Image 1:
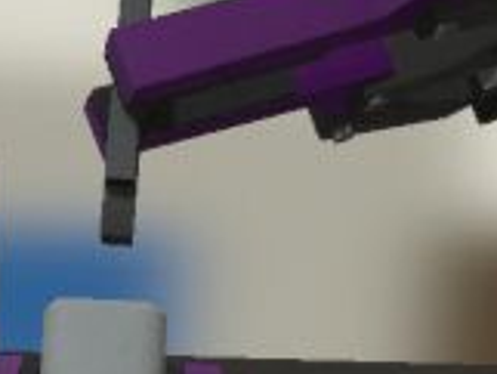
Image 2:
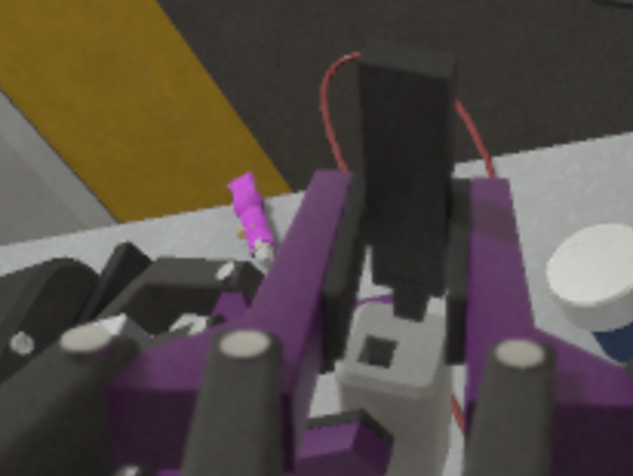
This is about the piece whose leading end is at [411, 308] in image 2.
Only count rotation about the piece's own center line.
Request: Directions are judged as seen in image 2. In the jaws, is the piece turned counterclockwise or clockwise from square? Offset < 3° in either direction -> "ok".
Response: Clockwise
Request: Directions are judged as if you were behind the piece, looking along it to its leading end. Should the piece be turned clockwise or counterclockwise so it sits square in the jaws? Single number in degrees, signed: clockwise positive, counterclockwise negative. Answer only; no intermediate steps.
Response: -12.0
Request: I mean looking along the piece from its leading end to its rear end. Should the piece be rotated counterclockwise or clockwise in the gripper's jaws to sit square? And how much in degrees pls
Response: Clockwise, 12.0°
